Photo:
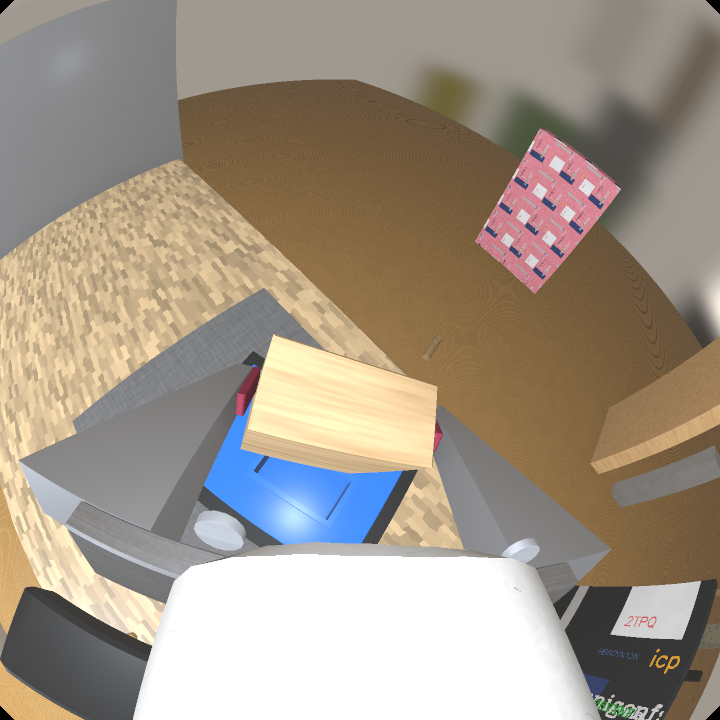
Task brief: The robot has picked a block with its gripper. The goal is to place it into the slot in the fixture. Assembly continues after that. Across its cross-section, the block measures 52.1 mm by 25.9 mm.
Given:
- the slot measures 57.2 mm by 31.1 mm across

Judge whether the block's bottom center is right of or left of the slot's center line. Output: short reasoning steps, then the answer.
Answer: Bottom at [301, 435], slot at [302, 477]
Gap along the axis ≈ 64.5 mm
Pushed straight in, it lands at [298, 460]
Its miss has a component of 4.7 px left
Scale that way ≈ 1.52 px/mm
Offset = 4.7 / 1.52 = 3.1 mm
Answer: Left
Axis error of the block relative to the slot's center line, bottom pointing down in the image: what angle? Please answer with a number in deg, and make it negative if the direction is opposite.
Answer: -7
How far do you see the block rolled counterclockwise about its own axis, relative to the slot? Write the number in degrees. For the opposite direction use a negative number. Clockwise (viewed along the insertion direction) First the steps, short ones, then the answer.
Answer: Across its bottom, its midline runs from [296, 461] to [306, 411]
Matched to the slot, that would run from [286, 456] to [315, 415]
So it's rolled about 24° counterclockwise
Answer: 24
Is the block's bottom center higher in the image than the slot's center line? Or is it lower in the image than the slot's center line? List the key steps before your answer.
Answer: Bottom at [301, 435], slot at [302, 477]
Gap along the axis ≈ 64.5 mm
Pushed straight in, it lands at [298, 460]
Its miss has a component of 16.3 px up in the image
Scale that way ≈ 1.48 px/mm
Offset = 16.3 / 1.48 = 11.0 mm
Answer: Higher
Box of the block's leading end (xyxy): [242, 396, 355, 471]
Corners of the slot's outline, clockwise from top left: [280, 434], [352, 481], [327, 520], [253, 470]
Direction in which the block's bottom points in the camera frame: [-0.39, 0.34, 0.85]
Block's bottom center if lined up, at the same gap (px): [306, 459]
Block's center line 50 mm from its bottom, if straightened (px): [305, 395]
